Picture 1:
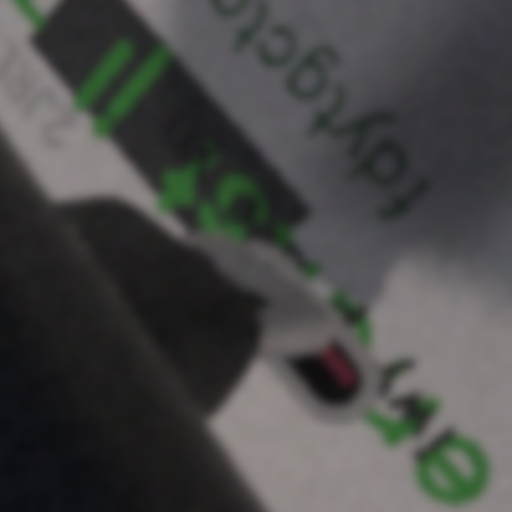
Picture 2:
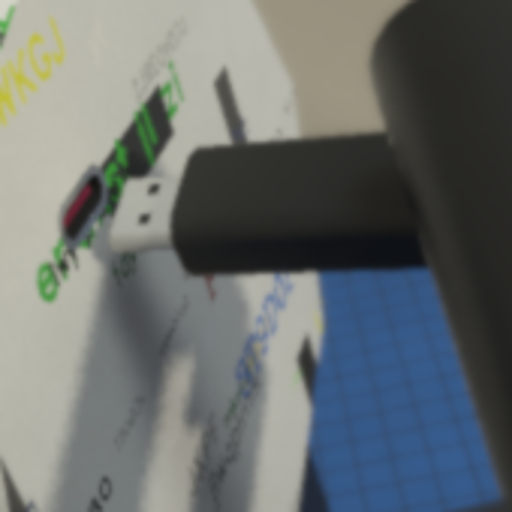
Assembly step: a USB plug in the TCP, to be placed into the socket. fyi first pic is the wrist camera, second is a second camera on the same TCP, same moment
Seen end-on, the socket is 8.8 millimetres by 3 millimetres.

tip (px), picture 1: (266, 290)
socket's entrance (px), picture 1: (295, 332)
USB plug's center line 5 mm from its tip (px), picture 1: (187, 301)
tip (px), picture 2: (120, 215)
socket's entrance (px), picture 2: (83, 206)
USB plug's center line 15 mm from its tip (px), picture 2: (276, 206)
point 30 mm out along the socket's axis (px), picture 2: (412, 178)
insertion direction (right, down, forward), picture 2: [-0.87, 0.06, 0.49]
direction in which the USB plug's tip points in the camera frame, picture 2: [-0.89, 0.04, 0.44]
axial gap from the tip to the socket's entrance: 3 mm
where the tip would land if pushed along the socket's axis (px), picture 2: (97, 217)
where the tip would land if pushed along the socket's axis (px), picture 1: (306, 281)
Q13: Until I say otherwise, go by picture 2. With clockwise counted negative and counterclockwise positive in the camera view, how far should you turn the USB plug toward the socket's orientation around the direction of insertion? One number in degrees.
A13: -14°
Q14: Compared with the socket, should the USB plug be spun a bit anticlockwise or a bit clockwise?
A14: clockwise
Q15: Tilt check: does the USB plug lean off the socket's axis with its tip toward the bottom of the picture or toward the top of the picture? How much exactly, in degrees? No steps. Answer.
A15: up, 1°
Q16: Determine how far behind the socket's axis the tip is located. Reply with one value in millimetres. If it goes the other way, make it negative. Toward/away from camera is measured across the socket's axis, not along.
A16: 2
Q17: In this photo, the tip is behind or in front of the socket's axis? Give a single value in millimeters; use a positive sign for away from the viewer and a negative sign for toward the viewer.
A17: 2
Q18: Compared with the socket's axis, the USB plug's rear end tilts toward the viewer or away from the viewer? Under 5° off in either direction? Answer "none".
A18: none
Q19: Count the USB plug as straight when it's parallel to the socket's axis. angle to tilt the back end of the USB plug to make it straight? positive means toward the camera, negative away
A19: +3°
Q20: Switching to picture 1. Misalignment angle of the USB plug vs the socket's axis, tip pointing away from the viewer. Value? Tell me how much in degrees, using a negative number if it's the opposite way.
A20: 1
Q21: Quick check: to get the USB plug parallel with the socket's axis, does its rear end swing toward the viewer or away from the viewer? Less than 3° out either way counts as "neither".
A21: neither
